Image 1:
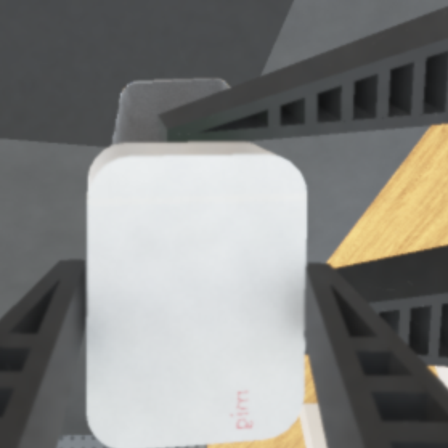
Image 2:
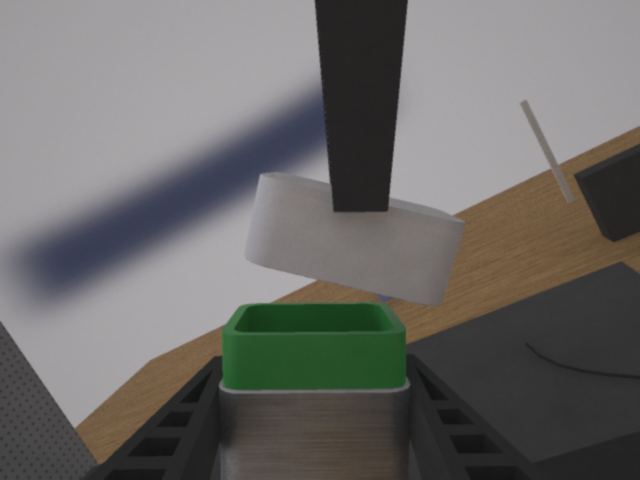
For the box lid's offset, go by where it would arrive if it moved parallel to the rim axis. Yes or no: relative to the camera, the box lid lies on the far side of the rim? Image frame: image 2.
Yes

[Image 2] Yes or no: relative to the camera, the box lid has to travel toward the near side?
Yes

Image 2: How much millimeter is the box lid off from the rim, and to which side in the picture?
8.6 mm to the right

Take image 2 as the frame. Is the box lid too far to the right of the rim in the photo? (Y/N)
Y

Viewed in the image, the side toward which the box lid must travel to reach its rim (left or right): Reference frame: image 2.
Left

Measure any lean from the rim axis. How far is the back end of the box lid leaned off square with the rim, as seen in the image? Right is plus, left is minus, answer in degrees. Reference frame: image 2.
14°

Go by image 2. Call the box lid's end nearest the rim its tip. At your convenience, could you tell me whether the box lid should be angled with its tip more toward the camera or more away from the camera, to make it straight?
Toward

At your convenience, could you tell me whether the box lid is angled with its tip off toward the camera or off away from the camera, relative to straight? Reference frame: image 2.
Away
